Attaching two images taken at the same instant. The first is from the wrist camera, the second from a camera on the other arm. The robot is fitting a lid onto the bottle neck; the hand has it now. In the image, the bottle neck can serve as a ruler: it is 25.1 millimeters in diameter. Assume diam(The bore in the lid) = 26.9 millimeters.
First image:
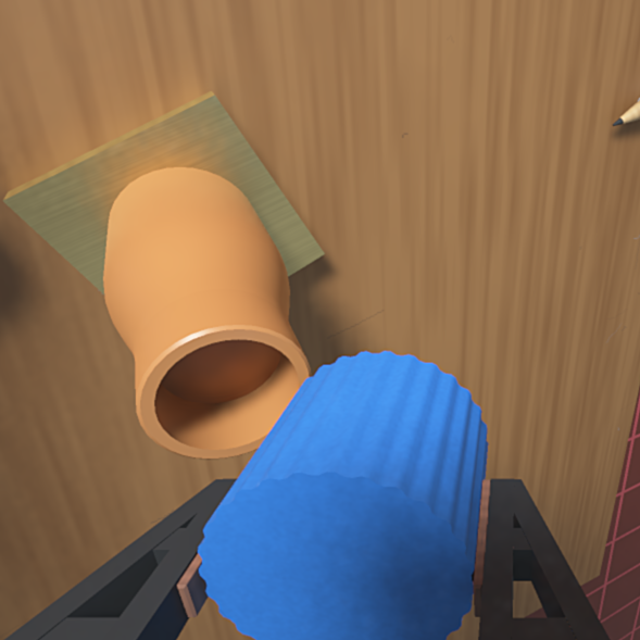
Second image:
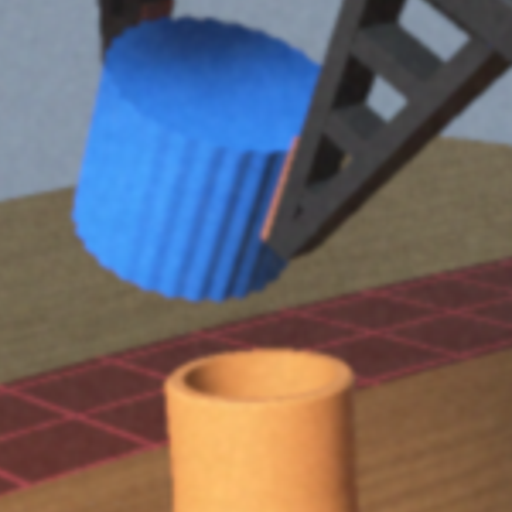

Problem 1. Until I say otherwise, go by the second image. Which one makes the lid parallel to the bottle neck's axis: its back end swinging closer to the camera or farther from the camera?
Farther

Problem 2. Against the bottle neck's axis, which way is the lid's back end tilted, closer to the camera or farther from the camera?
Closer

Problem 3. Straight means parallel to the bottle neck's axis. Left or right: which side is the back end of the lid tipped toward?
Right

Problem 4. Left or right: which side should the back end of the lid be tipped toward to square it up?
Left

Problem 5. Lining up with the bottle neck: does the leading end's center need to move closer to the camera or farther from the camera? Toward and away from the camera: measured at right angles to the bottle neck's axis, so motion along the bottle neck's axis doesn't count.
Closer

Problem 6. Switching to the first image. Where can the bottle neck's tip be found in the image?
(231, 396)

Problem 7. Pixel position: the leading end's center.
(388, 438)

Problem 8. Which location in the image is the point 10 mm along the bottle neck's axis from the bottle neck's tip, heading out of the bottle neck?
(240, 432)

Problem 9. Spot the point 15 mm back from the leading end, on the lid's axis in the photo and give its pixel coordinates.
(363, 509)

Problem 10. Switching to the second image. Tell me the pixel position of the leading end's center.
(183, 226)

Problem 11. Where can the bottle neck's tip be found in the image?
(259, 374)

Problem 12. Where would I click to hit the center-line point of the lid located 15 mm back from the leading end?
(207, 143)

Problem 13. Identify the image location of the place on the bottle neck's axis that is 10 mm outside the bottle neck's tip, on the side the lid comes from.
(255, 302)

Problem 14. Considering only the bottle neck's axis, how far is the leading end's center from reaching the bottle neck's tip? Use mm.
18 mm

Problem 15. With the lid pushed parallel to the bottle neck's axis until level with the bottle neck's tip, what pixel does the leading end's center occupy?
(192, 343)

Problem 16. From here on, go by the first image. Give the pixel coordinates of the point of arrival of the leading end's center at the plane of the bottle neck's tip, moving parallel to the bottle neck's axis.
(354, 381)
